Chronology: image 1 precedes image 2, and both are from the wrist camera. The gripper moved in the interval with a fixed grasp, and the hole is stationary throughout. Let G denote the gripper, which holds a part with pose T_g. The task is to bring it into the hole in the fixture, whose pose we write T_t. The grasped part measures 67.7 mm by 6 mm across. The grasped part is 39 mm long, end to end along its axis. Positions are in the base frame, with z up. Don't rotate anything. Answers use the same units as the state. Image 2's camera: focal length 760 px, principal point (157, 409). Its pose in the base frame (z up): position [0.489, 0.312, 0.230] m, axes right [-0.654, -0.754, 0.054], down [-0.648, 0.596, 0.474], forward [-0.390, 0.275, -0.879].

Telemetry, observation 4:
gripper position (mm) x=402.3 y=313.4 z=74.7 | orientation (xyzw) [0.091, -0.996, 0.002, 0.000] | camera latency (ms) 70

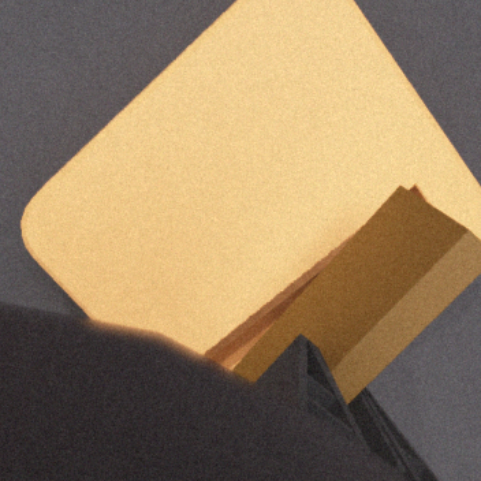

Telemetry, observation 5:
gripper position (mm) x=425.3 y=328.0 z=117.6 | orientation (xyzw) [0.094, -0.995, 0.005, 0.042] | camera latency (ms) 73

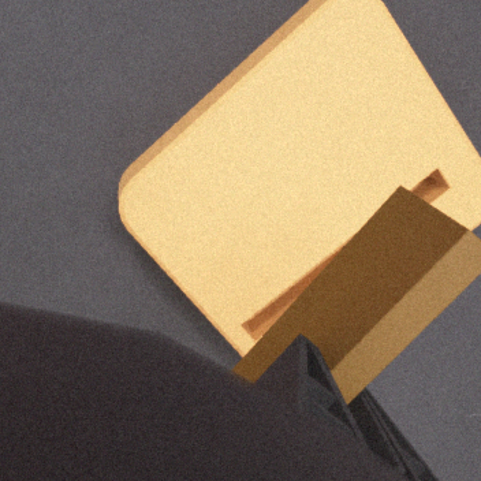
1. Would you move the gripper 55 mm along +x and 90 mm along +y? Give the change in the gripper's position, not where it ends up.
x=55.0 y=90.0 z=0.0
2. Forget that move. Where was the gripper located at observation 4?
x=402.3 y=313.4 z=74.7
